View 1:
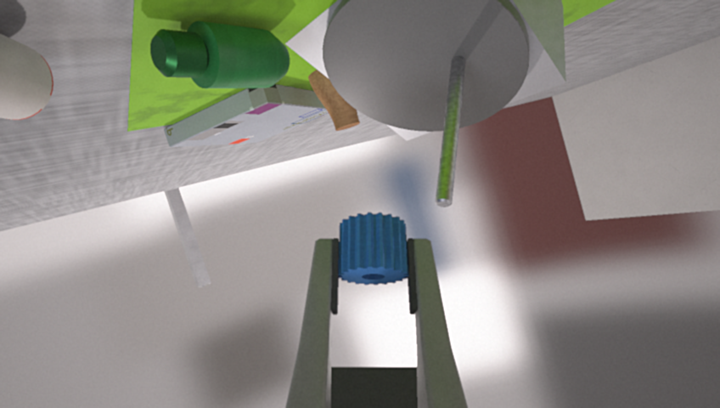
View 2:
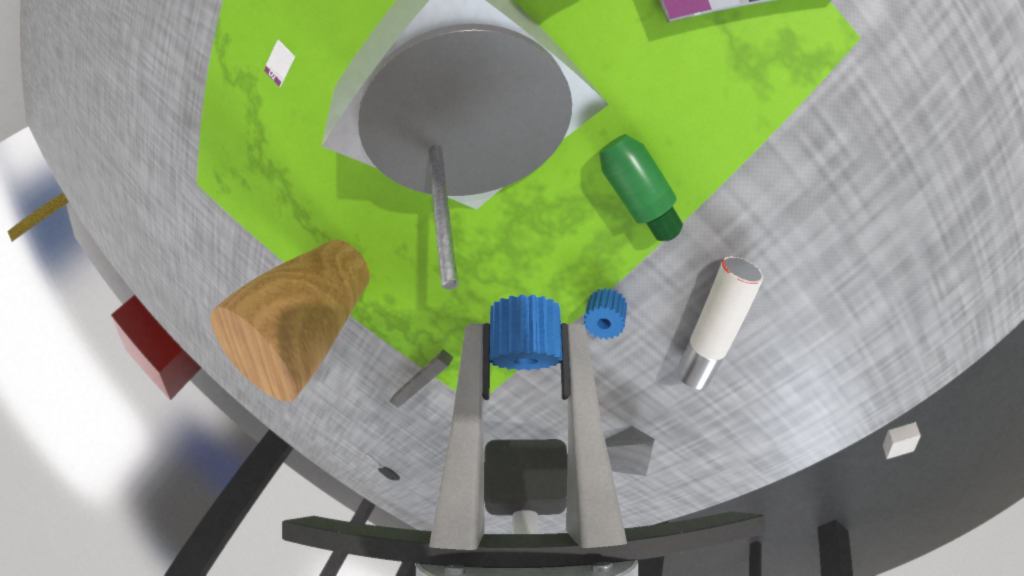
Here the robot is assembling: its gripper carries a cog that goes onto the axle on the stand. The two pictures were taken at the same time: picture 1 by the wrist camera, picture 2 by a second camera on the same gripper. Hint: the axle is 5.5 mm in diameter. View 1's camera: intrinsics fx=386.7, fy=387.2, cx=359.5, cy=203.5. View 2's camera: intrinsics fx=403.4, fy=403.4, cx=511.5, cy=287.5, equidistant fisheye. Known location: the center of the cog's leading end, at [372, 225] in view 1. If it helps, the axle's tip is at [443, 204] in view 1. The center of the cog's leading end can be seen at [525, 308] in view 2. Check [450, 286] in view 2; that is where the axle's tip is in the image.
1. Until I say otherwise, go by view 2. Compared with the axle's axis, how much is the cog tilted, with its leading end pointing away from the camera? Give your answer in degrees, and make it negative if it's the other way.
-1

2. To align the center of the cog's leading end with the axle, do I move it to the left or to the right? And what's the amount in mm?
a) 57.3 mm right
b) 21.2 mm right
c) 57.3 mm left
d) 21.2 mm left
d

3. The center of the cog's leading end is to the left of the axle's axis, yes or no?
no

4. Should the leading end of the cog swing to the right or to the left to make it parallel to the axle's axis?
left

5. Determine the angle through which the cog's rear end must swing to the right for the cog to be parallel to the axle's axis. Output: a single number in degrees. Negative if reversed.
10
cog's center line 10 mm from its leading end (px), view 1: [372, 256]
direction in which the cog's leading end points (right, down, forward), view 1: [0.00, -0.90, 0.43]
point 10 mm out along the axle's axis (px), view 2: [454, 315]
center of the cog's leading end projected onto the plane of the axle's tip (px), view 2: [517, 275]
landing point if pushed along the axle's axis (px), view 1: [378, 193]

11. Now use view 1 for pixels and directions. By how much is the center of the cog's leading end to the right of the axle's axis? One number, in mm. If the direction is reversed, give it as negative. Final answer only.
-21.2

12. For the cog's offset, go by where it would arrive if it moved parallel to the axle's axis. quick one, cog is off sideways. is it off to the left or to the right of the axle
to the left
